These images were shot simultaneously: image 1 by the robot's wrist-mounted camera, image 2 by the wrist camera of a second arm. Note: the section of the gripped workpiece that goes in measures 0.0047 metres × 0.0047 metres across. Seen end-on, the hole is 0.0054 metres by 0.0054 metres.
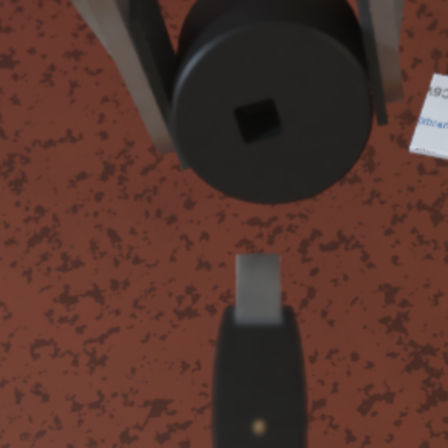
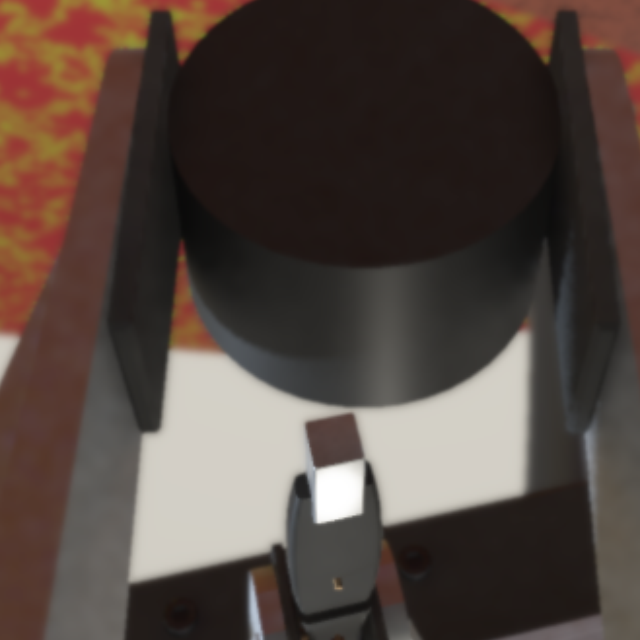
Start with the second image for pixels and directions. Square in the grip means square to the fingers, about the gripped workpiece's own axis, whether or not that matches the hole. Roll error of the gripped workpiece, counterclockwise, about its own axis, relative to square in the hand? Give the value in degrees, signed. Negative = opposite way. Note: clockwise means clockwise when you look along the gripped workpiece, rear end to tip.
0
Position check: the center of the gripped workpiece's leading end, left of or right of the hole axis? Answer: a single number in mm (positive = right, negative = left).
-0.6
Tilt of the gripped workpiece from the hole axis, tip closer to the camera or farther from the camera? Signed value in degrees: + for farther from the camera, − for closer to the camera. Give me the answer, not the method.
-1
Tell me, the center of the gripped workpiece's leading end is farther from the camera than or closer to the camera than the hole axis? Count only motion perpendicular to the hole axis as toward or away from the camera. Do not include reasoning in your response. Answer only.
farther
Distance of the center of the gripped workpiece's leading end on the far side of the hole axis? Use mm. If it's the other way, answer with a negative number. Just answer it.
1.4
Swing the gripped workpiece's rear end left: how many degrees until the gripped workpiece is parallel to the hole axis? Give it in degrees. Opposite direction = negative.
-1
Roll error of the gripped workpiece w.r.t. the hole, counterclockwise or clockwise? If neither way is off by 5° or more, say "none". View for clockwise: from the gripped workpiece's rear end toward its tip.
clockwise
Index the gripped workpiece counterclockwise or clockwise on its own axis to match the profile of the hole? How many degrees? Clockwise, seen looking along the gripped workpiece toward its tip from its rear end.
17° counterclockwise
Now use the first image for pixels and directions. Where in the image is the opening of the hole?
(258, 121)
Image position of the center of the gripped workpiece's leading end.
(258, 269)
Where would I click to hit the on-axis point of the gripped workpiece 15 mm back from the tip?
(259, 365)
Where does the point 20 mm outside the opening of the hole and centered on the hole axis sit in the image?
(260, 214)
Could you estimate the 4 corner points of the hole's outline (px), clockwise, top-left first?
(231, 108), (273, 97), (284, 134), (244, 145)
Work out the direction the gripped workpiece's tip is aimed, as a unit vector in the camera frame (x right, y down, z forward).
[0.00, -0.76, 0.64]
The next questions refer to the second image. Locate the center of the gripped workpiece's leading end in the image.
(334, 439)
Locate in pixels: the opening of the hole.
(339, 257)
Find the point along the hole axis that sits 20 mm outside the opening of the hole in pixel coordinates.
(340, 402)
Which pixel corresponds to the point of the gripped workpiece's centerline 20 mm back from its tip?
(334, 540)
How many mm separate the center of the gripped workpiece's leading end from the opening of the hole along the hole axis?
28.3 mm
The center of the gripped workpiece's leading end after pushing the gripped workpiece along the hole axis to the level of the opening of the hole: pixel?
(331, 242)
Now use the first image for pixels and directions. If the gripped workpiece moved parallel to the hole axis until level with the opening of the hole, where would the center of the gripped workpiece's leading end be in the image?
(256, 131)
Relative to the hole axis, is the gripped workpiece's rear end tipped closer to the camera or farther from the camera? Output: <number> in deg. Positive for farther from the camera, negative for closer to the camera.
1
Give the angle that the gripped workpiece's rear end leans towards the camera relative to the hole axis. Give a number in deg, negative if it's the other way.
-1
